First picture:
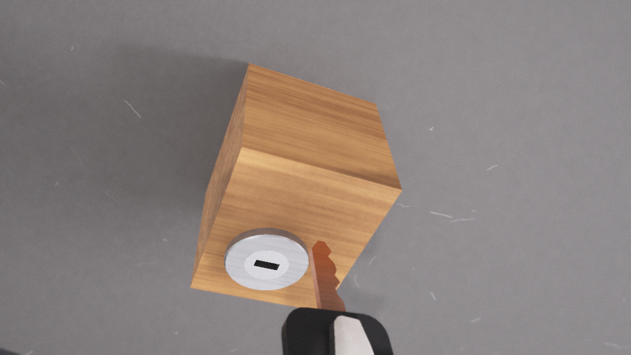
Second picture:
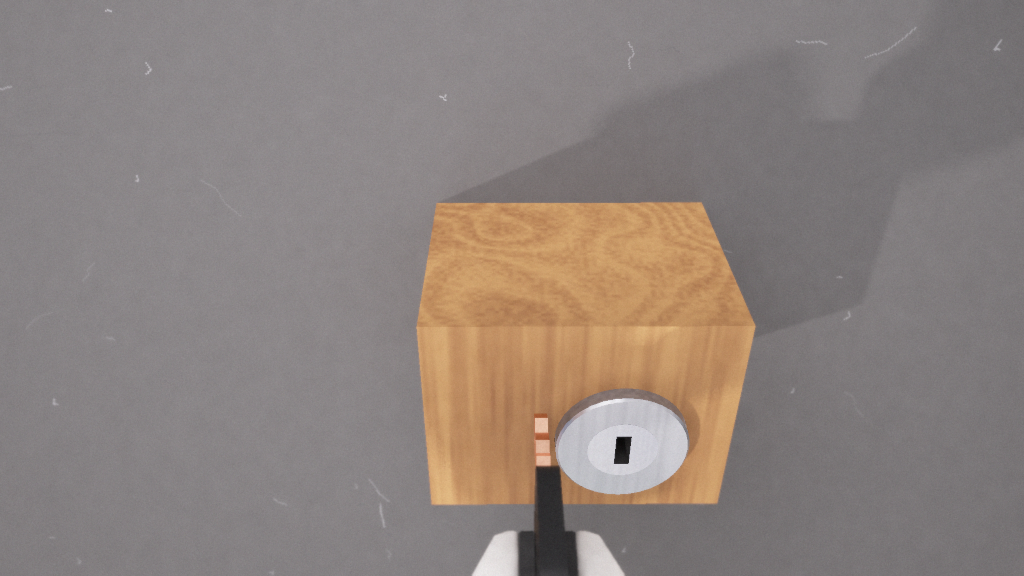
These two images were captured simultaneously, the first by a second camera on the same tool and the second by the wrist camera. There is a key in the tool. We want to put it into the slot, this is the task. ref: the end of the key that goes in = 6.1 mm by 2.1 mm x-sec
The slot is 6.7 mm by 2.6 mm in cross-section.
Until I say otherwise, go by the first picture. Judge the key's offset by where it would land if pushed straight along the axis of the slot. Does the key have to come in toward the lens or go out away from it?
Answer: out

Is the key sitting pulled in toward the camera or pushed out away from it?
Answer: Pulled in toward the camera, 9.9 mm.

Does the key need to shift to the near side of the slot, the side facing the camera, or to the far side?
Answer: far

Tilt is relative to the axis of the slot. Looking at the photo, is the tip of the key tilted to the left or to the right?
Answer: To the left.

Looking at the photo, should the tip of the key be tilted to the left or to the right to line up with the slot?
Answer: To the right.

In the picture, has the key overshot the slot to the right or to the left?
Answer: It has overshot to the right.

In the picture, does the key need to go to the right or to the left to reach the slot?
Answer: It needs to go to the left.
